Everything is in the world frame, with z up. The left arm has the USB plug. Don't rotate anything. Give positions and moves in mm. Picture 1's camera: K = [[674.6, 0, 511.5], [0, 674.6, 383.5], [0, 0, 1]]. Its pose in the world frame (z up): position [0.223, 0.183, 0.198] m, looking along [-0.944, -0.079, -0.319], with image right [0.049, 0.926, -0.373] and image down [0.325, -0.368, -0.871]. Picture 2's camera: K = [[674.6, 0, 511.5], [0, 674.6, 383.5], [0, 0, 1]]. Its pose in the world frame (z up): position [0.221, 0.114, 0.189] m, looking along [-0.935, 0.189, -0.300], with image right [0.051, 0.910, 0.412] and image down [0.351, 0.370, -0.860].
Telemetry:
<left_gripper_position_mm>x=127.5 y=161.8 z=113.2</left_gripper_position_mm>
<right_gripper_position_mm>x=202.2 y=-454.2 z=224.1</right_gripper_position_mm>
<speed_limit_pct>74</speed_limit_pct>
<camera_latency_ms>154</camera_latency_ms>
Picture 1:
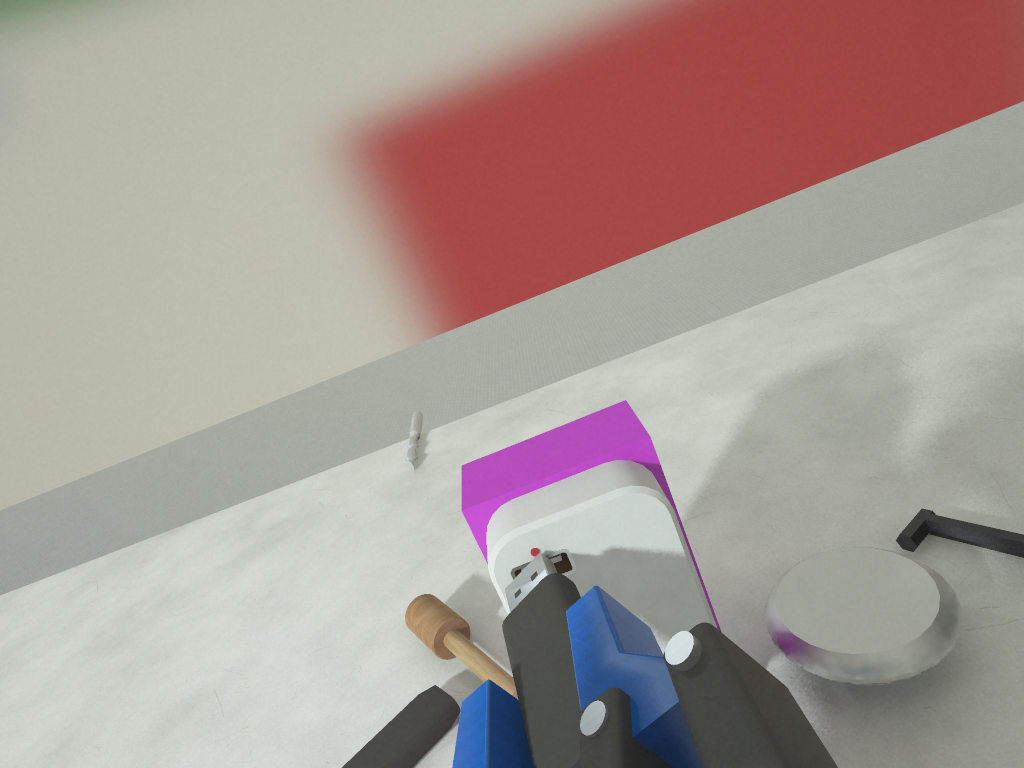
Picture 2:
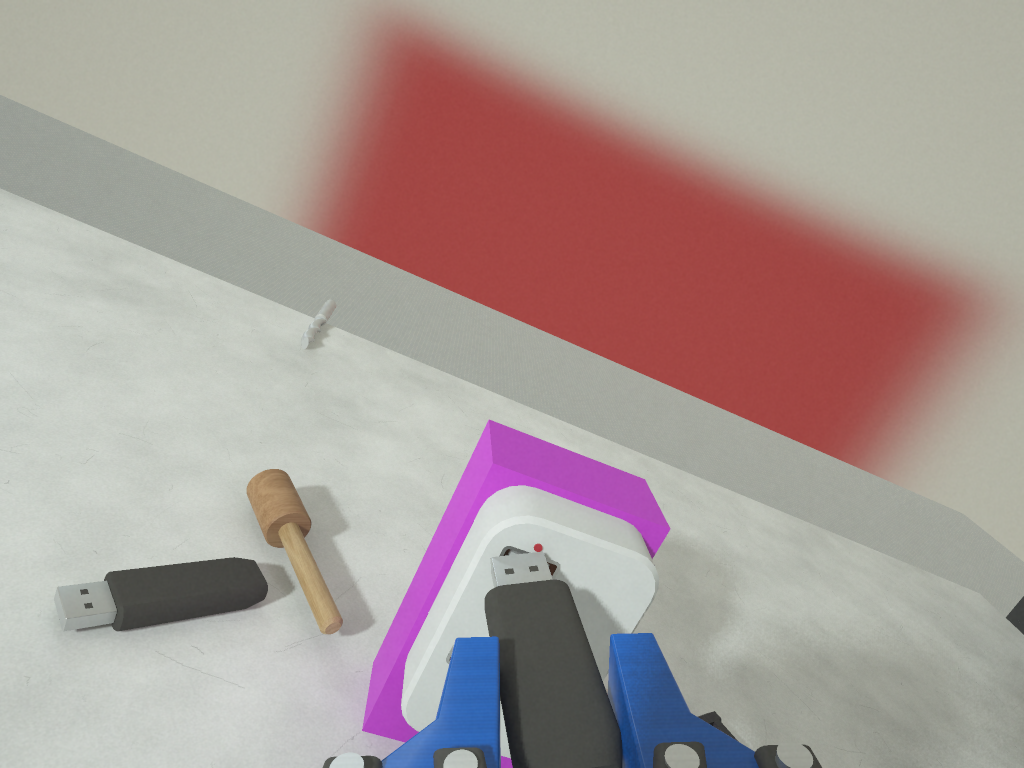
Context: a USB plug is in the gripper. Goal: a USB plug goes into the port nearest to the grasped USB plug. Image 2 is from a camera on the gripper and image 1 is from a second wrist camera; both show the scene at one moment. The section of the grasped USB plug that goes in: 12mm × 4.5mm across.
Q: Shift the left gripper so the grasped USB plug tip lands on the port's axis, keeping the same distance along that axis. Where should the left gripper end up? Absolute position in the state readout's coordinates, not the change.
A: x=127.4 y=165.1 z=112.1
